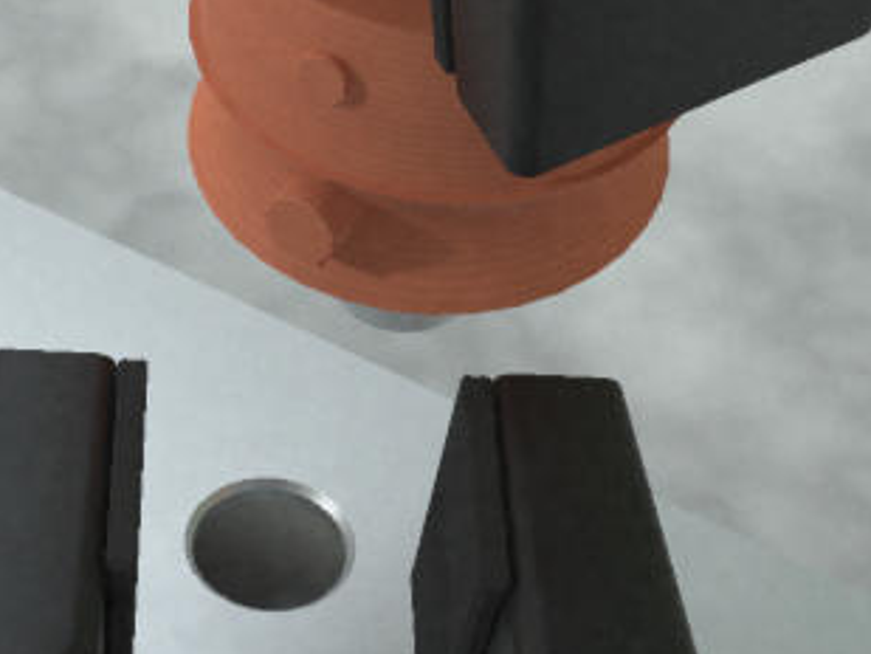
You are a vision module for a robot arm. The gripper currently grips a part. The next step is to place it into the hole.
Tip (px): (402,276)
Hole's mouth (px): (269,543)
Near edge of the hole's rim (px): (259,604)
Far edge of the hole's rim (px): (279,484)
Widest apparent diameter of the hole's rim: 155 px
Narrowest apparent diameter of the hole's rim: 121 px
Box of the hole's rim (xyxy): [192, 483, 347, 605]
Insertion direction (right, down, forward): [0.00, 0.59, 0.81]
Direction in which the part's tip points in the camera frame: [0.03, 0.52, 0.85]
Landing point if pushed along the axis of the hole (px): (357,530)
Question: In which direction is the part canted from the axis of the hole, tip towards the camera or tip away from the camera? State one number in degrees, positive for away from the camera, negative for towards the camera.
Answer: 5
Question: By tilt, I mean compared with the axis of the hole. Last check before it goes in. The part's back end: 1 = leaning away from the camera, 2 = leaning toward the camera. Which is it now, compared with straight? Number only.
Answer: 2
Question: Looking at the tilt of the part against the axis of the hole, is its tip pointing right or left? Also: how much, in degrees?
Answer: Right, 1 deg
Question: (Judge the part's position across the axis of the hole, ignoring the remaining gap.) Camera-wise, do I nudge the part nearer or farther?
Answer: nearer
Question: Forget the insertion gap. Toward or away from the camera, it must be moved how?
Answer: Toward the camera
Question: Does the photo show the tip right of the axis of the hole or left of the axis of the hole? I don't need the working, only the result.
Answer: Right
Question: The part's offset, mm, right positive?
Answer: 7 mm
